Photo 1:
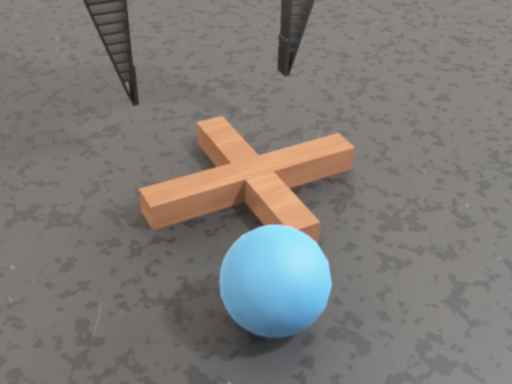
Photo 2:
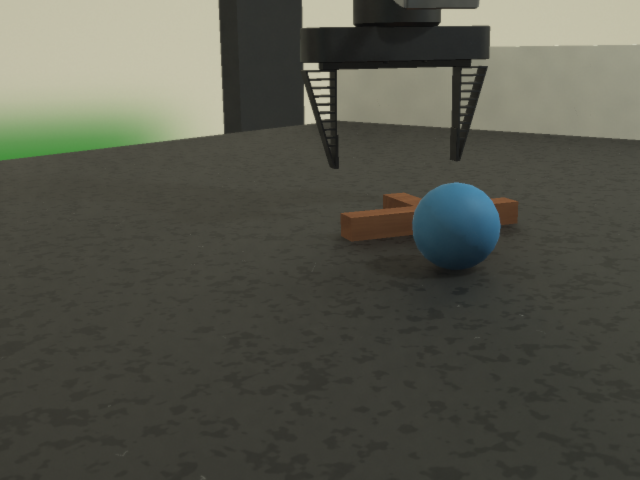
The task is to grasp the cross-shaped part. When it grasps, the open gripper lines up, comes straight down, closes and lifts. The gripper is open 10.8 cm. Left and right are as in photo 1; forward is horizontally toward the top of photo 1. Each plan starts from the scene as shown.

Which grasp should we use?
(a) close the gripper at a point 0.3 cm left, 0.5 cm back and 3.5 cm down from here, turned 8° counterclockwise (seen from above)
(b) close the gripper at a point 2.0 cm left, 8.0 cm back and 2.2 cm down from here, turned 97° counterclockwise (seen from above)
(a)

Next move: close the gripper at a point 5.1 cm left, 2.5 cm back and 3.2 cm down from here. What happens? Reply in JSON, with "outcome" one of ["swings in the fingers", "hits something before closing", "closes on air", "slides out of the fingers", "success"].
{"outcome": "hits something before closing"}

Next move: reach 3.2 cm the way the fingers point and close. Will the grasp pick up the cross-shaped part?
Yes.

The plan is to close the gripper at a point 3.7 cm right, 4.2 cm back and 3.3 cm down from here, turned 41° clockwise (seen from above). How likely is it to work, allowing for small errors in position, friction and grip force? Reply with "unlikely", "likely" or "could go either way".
likely

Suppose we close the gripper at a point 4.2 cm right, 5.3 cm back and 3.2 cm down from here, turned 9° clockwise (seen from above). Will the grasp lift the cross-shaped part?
No

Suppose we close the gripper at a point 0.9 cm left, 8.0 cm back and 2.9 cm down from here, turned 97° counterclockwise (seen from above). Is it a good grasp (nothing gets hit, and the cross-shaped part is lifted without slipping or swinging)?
Yes.

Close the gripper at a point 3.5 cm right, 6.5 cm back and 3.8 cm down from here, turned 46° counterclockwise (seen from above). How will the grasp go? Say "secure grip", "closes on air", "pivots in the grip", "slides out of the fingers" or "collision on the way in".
secure grip

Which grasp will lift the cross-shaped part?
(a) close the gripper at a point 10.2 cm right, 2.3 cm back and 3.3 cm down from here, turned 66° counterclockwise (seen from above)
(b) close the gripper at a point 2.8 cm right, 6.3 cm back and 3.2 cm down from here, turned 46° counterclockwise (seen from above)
(b)
